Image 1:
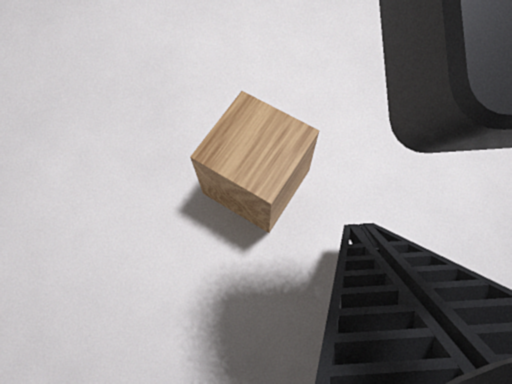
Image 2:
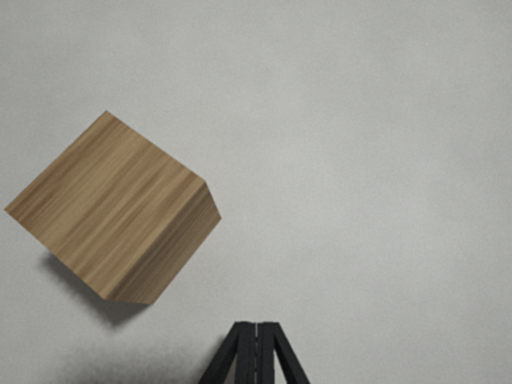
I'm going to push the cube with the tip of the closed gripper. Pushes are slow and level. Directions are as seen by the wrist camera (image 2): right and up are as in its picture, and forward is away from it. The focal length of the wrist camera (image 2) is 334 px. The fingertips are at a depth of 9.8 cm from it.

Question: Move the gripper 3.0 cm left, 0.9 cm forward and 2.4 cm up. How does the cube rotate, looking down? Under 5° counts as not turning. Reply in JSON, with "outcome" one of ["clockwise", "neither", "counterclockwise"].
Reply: {"outcome": "neither"}

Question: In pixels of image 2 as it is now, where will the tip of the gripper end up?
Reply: [162, 242]

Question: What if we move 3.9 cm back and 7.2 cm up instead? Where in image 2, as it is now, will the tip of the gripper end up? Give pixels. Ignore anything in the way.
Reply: [257, 5]
